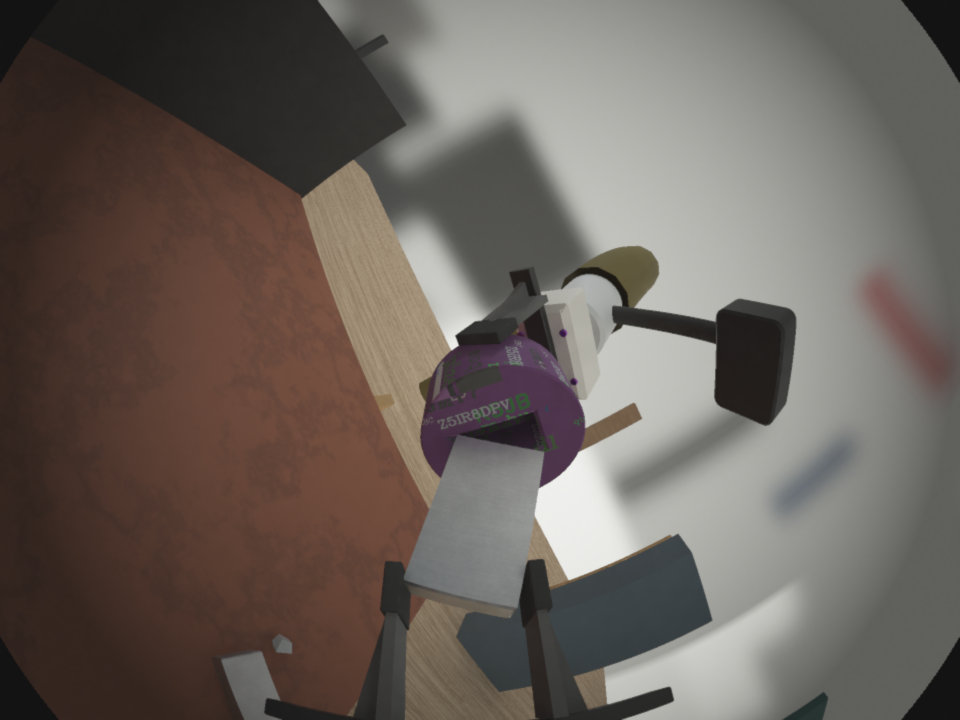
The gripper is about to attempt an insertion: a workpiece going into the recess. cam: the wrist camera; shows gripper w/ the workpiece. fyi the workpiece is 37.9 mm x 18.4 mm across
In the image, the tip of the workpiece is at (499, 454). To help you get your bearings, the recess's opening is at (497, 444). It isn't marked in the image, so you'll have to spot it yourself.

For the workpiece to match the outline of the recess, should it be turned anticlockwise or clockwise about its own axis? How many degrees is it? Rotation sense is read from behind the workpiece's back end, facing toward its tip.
Anticlockwise, 22°
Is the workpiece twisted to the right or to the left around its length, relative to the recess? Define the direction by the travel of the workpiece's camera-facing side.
Right
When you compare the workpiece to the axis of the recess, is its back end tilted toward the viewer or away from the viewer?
Away
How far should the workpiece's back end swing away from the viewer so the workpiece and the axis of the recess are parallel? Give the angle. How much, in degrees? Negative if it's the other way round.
-11
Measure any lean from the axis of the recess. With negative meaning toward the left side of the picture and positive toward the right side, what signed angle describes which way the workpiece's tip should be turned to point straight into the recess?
-17°
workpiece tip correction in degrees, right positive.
-17
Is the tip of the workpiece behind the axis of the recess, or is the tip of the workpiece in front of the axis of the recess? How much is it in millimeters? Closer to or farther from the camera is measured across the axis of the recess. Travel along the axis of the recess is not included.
Behind, 0.6 mm
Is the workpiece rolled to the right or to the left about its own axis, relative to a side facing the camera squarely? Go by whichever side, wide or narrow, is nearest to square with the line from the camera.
Left
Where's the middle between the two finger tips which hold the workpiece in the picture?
(464, 576)
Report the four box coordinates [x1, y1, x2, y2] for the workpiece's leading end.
[459, 435, 542, 472]
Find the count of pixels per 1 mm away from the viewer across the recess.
1.7
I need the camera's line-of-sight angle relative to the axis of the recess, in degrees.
39°
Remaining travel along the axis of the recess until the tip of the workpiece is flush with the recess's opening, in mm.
6.6 mm
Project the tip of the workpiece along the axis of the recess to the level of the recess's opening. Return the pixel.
(497, 445)
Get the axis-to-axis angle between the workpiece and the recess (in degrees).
20°
